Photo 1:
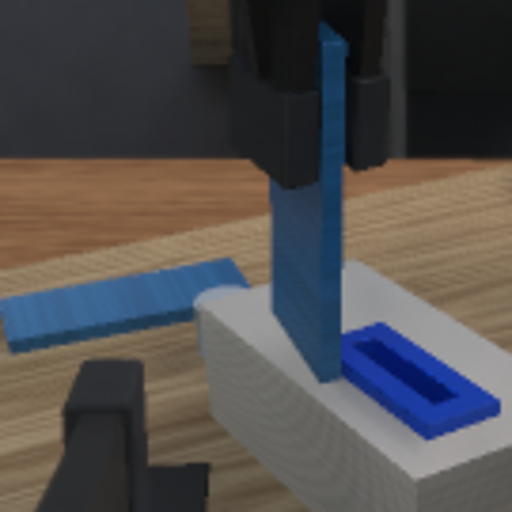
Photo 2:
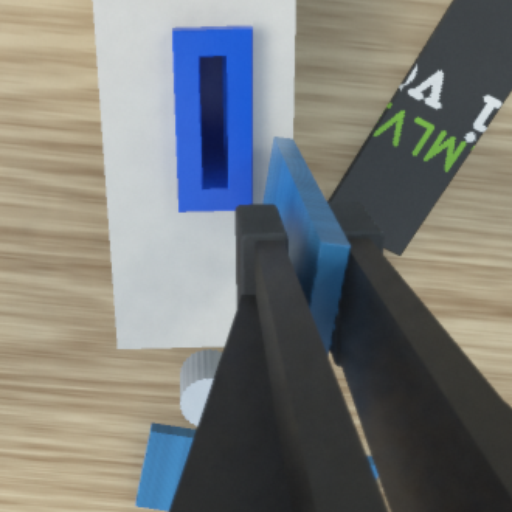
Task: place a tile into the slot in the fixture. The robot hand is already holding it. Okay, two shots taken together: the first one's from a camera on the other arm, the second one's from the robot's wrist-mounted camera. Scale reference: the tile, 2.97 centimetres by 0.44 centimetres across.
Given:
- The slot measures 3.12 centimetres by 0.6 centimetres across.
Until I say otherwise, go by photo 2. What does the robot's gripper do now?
Swing the tile's rear end 6.5° away from the camera, pivoting on its leading end. Turn it 9.4° counterclockwise, as seen from its rear end. Move the tile 10.3 mm left and 19.7 mm towards the camera. Then guide it straight in.

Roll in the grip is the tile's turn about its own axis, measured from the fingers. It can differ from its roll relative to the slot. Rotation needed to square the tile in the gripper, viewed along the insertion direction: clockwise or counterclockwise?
Counterclockwise

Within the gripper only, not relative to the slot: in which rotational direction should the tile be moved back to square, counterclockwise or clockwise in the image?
Counterclockwise
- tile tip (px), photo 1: (304, 345)
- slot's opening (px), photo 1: (403, 368)
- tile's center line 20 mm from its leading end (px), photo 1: (304, 264)
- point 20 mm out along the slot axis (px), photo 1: (401, 281)
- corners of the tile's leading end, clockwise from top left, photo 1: (272, 313), (290, 309), (340, 380), (320, 385)
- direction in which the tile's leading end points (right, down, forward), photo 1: [0.03, 0.83, 0.55]
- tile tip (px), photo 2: (272, 199)
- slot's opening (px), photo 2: (214, 124)
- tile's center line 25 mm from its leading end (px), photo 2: (284, 234)
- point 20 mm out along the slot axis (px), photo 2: (217, 155)
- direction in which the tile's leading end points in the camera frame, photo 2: [0.00, -0.29, 0.96]
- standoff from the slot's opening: 1.8 mm
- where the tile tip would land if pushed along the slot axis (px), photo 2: (272, 196)
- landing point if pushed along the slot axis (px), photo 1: (305, 353)

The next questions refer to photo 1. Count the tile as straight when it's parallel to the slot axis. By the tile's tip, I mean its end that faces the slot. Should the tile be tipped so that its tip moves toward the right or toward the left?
Its tip should move toward the right.

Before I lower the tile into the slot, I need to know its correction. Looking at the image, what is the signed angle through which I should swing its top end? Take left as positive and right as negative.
3.1°
